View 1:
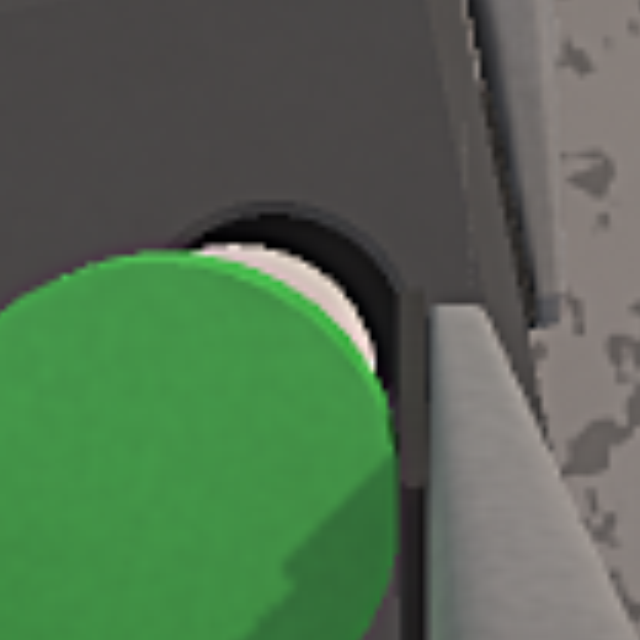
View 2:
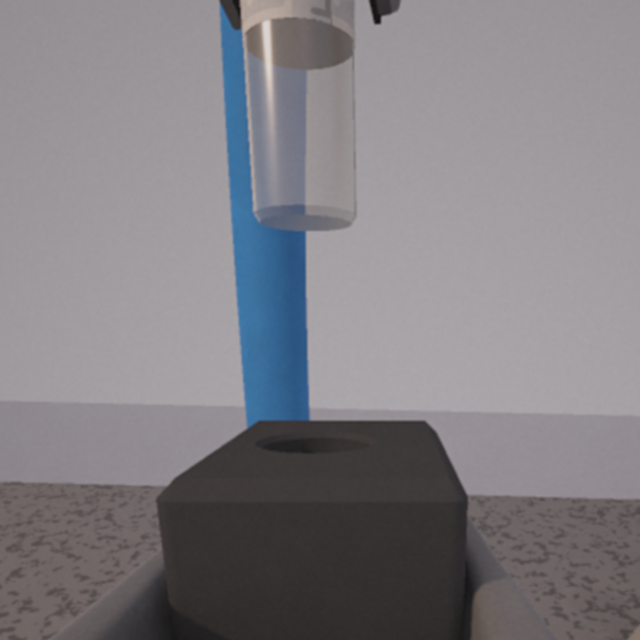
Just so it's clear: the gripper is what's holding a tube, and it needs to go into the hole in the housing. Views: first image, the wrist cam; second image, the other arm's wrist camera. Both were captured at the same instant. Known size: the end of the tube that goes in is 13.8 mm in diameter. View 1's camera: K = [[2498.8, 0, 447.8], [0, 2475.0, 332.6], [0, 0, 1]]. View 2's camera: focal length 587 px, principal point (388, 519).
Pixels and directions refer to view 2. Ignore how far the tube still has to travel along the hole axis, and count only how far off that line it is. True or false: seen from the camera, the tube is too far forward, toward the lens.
True
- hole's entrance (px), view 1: (272, 346)
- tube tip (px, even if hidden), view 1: (238, 380)
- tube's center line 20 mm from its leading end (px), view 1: (205, 429)
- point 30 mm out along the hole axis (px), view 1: (239, 397)
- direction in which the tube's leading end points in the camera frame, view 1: [-0.01, -0.08, 1.00]
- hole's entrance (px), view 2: (316, 441)
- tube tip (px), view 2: (306, 223)
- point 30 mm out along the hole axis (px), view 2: (308, 224)
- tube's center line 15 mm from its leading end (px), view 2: (301, 94)
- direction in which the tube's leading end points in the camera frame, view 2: [0.00, 0.95, 0.30]
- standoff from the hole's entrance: 30.0 mm
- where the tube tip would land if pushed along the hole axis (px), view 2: (314, 442)
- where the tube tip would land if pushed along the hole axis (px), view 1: (272, 334)
